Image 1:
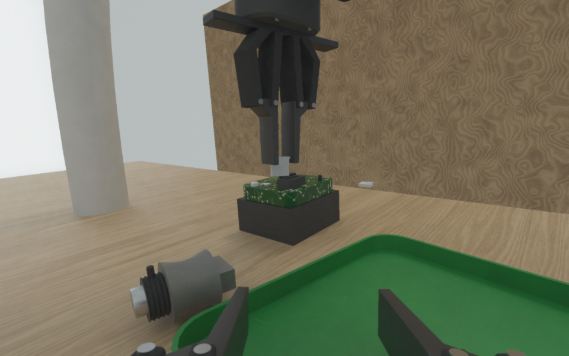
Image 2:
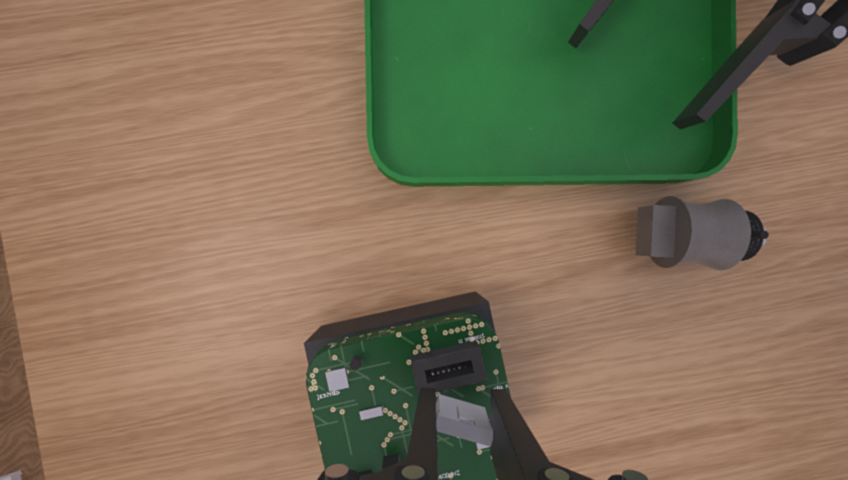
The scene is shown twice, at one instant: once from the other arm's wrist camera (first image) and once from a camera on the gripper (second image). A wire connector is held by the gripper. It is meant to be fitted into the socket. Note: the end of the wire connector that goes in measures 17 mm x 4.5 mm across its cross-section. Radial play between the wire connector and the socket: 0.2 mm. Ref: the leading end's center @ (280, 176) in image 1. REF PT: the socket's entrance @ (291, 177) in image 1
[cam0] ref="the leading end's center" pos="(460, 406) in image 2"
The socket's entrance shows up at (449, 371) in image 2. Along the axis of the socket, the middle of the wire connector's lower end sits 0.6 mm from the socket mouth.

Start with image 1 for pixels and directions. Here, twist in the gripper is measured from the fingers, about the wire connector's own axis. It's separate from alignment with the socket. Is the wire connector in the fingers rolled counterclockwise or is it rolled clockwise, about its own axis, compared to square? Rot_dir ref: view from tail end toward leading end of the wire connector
clockwise
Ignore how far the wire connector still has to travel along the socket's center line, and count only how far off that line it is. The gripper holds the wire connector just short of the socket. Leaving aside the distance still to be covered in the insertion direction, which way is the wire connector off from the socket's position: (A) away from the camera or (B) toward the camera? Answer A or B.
A
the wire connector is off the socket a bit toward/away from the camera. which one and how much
away, 7.5 mm
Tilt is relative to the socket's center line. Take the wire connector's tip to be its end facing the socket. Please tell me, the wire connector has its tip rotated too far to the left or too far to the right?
Too far to the left.
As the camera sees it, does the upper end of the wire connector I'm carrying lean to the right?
Yes
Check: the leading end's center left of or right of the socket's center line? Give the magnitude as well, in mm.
left, 10.5 mm
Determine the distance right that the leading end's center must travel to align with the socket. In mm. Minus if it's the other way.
10.5
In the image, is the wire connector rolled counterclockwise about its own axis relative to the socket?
no
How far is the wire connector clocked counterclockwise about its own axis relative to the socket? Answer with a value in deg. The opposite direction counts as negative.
-28
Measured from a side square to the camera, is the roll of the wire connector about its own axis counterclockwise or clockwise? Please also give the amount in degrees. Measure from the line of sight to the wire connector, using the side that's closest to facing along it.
counterclockwise, 21°
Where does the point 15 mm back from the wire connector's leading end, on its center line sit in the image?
(279, 160)
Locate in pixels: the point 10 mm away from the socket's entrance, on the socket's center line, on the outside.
(290, 166)
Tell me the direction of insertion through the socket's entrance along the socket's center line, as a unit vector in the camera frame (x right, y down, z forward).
[0.05, 0.98, 0.19]
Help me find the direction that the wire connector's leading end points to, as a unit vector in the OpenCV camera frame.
[0.01, 0.99, 0.15]
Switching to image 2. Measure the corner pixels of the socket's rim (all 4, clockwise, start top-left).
(424, 370), (471, 359), (474, 372), (427, 383)
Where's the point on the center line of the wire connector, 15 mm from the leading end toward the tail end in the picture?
(463, 426)
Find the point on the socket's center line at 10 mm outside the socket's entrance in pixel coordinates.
(452, 381)
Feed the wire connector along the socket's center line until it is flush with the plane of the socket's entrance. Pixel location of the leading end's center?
(459, 405)
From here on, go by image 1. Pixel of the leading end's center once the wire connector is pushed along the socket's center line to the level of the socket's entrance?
(280, 176)
